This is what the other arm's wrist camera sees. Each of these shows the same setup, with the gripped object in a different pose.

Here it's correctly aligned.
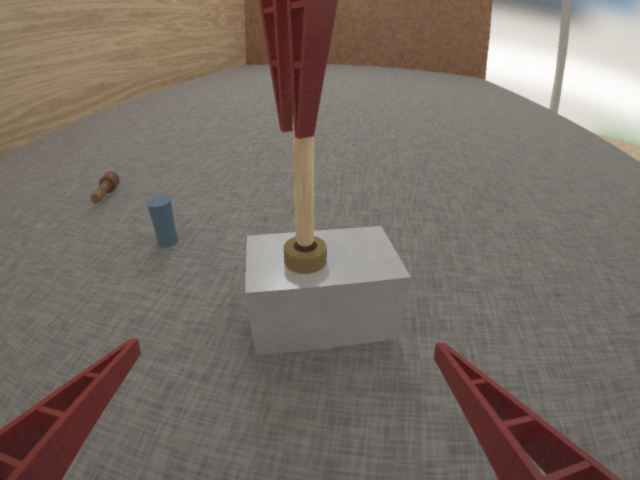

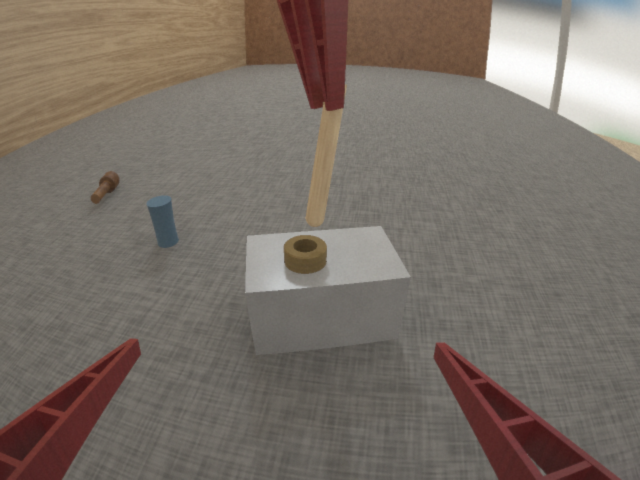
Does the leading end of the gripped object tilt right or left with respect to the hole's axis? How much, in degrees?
9° left

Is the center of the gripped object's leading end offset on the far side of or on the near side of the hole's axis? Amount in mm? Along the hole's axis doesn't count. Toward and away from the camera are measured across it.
1.8 mm to the far side

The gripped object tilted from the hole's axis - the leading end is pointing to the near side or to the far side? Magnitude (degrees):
9° to the near side
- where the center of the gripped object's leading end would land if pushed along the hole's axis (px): (313, 242)

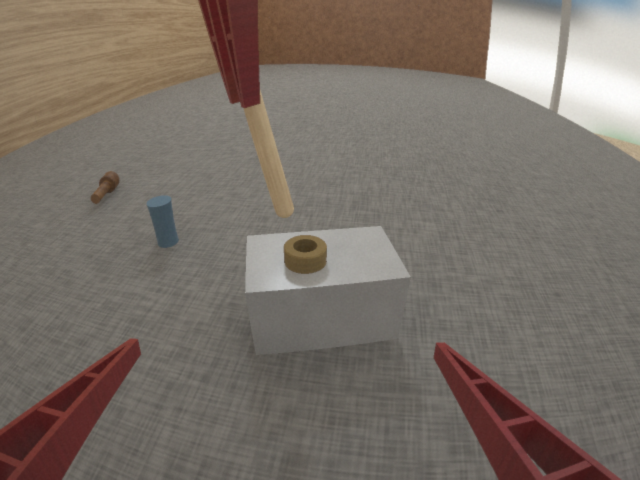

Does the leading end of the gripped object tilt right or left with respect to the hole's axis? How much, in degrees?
13° right

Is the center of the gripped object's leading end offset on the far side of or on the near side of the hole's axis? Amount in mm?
1.3 mm to the far side

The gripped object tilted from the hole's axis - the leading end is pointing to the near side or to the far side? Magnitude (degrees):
1° to the near side
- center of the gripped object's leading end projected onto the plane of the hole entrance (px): (288, 244)
